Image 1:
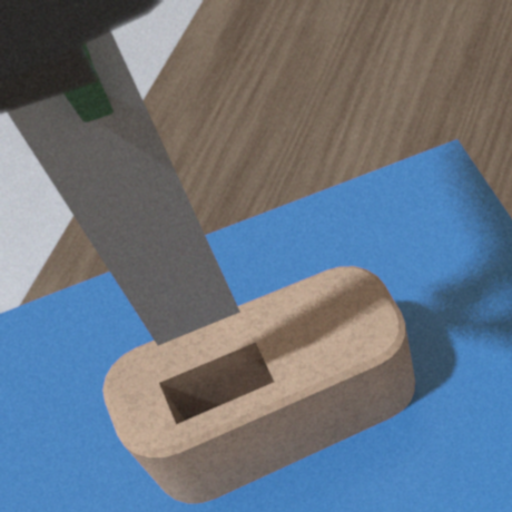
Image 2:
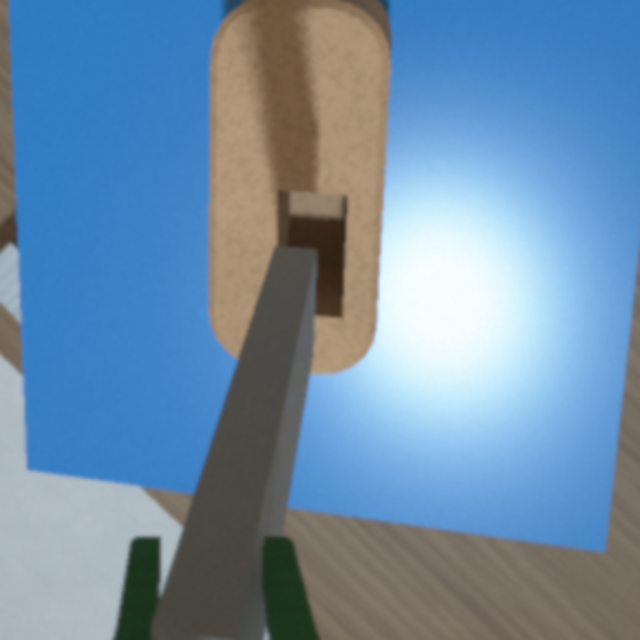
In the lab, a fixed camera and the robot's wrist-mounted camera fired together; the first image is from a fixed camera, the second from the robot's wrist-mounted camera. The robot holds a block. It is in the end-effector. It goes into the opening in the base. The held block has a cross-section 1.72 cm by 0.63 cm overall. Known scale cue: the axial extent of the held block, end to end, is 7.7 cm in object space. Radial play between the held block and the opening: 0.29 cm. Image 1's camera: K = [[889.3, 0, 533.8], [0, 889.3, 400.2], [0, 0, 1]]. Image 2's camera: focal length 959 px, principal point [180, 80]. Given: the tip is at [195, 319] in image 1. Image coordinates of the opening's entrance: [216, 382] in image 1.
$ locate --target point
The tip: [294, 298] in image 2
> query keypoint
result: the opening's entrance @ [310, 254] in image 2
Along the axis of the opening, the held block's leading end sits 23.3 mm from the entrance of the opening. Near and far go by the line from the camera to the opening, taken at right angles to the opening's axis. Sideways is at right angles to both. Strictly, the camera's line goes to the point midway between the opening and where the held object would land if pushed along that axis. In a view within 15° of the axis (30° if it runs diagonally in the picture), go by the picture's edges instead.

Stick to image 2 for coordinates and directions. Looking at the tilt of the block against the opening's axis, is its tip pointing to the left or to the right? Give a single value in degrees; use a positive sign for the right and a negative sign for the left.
0
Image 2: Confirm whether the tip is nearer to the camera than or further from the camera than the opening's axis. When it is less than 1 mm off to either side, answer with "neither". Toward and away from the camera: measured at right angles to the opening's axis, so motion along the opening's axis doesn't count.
nearer
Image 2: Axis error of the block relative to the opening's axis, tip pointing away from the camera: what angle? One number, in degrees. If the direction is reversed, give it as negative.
0
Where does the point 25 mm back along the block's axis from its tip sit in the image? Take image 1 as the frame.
[153, 243]
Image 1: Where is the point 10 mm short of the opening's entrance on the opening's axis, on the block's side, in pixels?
[203, 359]
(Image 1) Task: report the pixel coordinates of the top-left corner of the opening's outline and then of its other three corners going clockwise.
[158, 382], [255, 342], [274, 382], [176, 424]
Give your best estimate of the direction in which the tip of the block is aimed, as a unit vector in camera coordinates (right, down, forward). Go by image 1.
[-0.03, 0.47, 0.88]
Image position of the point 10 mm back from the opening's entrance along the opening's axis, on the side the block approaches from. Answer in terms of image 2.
[305, 278]
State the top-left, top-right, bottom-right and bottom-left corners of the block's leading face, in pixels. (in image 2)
[281, 249], [310, 252], [307, 345], [279, 342]
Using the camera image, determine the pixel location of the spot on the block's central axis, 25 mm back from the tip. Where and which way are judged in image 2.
[274, 382]
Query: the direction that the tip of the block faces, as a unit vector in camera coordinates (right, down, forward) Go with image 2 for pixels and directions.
[0.22, -0.21, 0.95]
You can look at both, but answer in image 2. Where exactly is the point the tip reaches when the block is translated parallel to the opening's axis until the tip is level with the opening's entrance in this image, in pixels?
[308, 241]
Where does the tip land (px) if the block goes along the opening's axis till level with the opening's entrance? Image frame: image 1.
[226, 376]
